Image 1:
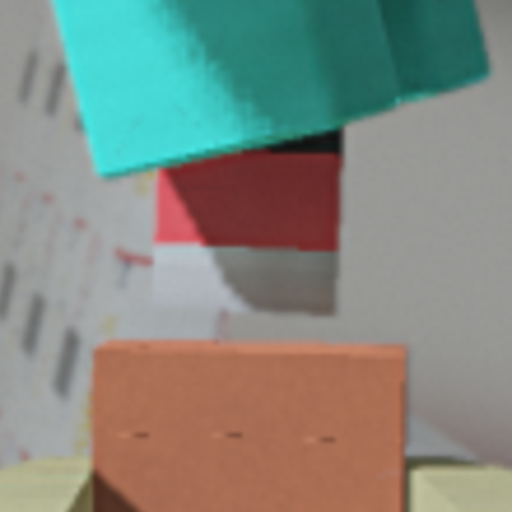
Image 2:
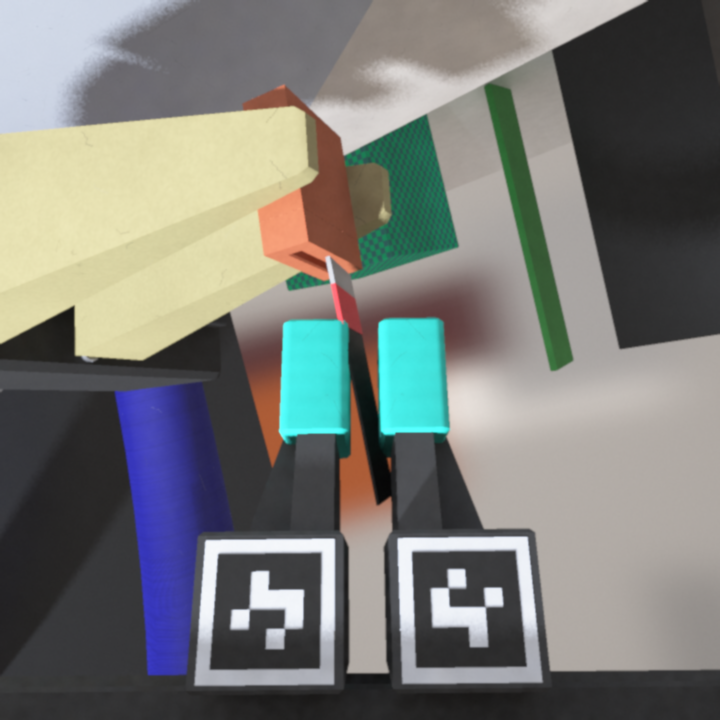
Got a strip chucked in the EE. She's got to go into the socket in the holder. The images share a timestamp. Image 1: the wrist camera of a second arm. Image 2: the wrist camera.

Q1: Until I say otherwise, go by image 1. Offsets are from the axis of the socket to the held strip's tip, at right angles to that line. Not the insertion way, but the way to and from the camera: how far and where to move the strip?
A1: 4 mm closer to the camera
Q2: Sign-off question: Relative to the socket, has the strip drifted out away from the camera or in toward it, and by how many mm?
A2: Out away from the camera, 4 mm
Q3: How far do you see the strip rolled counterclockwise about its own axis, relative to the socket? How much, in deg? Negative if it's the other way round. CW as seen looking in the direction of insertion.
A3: -11
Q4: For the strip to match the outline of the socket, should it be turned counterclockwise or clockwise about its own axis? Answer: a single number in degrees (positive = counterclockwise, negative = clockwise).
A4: +11
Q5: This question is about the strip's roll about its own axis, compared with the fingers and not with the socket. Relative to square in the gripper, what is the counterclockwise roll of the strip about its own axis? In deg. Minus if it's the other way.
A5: +13
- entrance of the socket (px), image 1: (252, 347)
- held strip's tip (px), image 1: (243, 311)
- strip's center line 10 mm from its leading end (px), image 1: (250, 151)
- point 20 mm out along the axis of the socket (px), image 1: (256, 18)
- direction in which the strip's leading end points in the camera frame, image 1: [-0.04, 1.00, 0.01]
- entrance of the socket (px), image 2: (316, 263)
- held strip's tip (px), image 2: (338, 266)
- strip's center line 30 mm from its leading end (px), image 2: (379, 464)
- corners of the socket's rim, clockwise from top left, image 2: (290, 254), (300, 251), (340, 270), (331, 273)
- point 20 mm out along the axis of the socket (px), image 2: (336, 389)
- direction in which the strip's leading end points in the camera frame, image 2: [-0.20, -0.97, 0.14]
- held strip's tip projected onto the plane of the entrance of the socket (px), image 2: (336, 254)
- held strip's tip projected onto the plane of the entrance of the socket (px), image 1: (243, 341)
